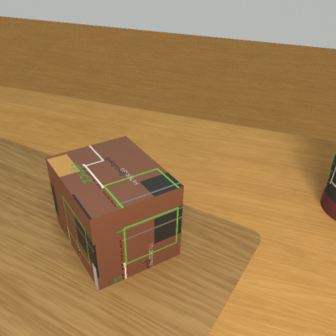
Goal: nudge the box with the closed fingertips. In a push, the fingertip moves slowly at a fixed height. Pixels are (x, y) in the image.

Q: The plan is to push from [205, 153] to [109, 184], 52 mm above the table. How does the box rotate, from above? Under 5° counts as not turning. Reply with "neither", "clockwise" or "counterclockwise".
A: neither
